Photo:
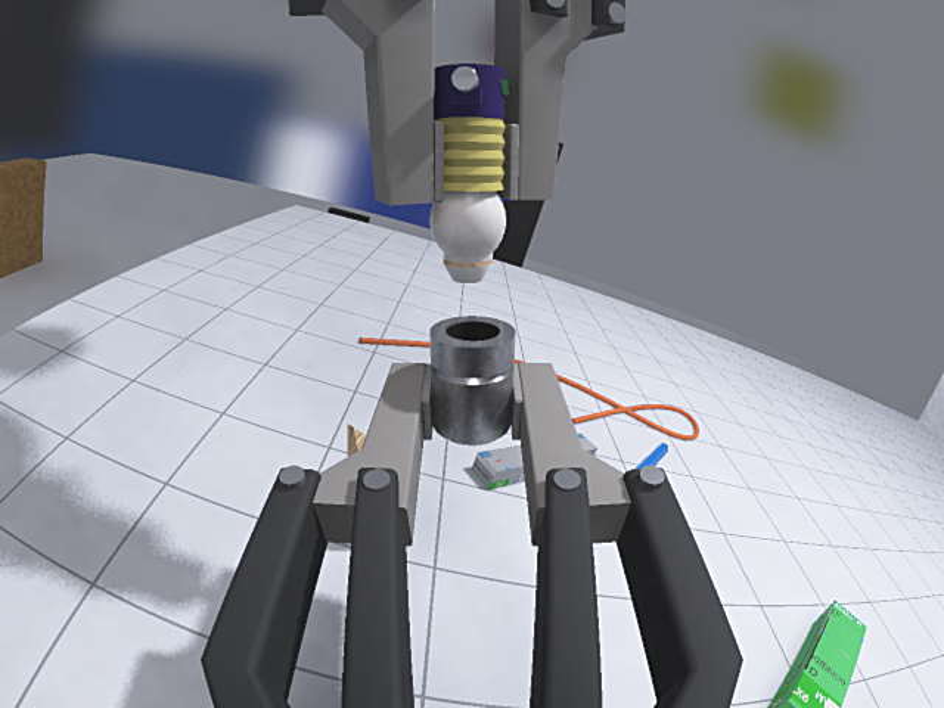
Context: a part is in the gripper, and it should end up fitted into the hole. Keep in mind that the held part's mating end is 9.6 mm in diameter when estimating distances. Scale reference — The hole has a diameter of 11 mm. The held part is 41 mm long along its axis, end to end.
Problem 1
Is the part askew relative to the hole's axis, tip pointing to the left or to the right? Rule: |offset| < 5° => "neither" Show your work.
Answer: Tip at (467, 279)
30 mm back along its center line: (468, 126)
If it were straight, that would be at (468, 126)
The difference has a component of 0.0 px to the right
At about 5.4 px/mm, that's 0.0 / 5.4 = 0.0 mm
Its tail end leans asin(0.0 / 30) = 0° that way
Final answer: neither
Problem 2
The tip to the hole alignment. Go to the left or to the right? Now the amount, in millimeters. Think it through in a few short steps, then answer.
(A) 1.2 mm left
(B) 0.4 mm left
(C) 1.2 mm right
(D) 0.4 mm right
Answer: Tip at (467, 279), hole at (472, 330)
Gap along the axis ≈ 11.4 mm
Pushed straight in, it lands at (467, 332)
Its miss has a component of 5.7 px to the left
Scale that way ≈ 4.81 px/mm
Offset = 5.7 / 4.81 = 1.2 mm
Final answer: C
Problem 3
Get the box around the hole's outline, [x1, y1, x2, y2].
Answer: [446, 321, 498, 340]
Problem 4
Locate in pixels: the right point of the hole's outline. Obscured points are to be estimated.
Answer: (498, 330)
